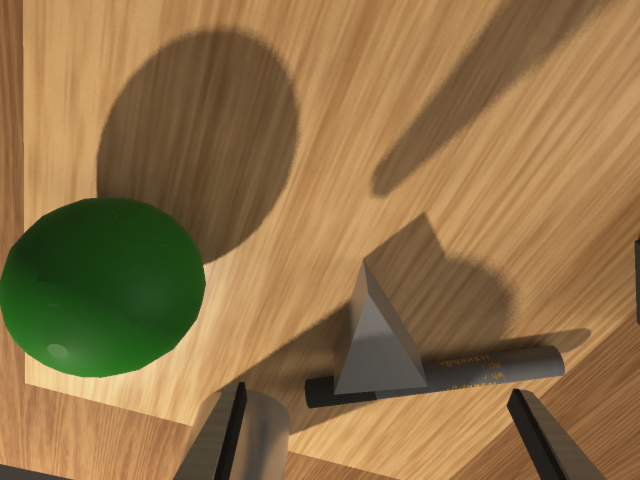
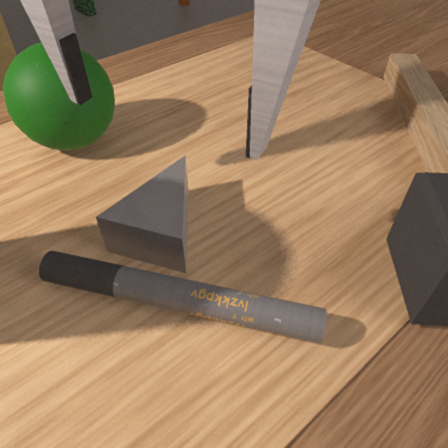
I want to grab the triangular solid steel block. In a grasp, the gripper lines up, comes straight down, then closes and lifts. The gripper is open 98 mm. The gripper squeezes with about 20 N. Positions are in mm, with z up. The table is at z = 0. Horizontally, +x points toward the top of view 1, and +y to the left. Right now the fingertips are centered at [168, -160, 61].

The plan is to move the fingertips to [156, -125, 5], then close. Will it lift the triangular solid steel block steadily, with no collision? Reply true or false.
false

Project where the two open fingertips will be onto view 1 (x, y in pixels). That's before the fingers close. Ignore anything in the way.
[203, 312] and [389, 316]

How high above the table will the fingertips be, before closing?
5 mm
